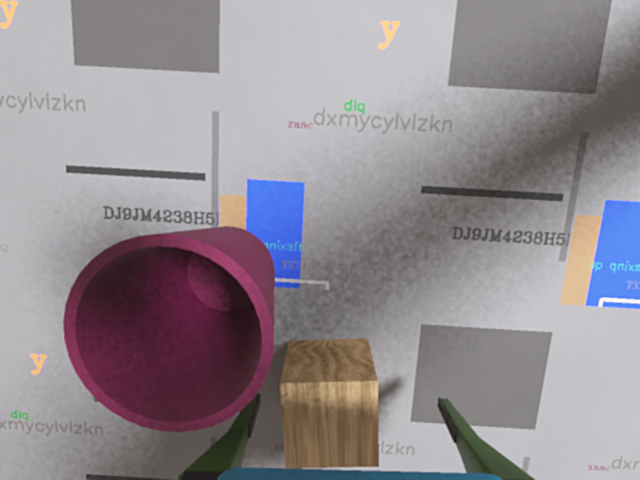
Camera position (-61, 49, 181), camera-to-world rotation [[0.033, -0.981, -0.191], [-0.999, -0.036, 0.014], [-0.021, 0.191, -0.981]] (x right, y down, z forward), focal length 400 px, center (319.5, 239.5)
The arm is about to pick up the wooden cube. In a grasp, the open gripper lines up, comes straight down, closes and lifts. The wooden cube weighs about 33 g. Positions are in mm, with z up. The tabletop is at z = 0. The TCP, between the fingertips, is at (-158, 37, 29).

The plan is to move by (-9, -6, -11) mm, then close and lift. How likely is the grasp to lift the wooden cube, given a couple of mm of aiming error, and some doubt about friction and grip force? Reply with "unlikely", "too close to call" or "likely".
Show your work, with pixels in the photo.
Open fingertips: (277, 403) and (442, 406)
Their height above the table: 18 mm
Way in: clear.
The fingers overlap it by 20 mm from their tips.
Width at the pads: 38 mm
Once gripped, the pads press on it about 5° from head-on.
Weight: about 33 g
Center of mass: (330, 398), 4 mm horizontally from the middle of where it's gripped
The pads can hold that.
Answer: likely
